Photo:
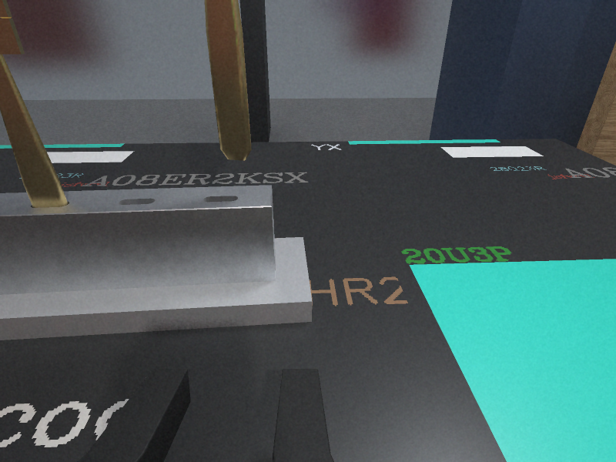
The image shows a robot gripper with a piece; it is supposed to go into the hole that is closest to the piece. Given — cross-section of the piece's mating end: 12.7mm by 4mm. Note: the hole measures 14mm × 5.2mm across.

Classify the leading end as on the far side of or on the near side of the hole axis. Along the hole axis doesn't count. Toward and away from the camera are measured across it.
far side
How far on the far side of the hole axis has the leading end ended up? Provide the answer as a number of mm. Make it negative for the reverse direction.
1.6
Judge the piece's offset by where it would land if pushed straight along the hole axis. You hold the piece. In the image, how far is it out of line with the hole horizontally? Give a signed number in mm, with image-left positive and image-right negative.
-8.0 mm
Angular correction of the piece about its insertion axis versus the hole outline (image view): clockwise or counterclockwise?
counterclockwise
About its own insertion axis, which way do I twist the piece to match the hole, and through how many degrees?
Counterclockwise, through 17 degrees.
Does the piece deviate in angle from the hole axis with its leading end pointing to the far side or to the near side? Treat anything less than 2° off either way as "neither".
neither
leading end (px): (236, 159)
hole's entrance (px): (220, 198)
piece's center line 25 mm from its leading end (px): (230, 92)
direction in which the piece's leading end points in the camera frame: [0.00, 0.87, 0.49]
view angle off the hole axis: 65°
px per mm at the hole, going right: 2.5
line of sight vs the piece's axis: 71°
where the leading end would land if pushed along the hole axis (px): (240, 195)
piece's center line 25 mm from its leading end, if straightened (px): (230, 92)
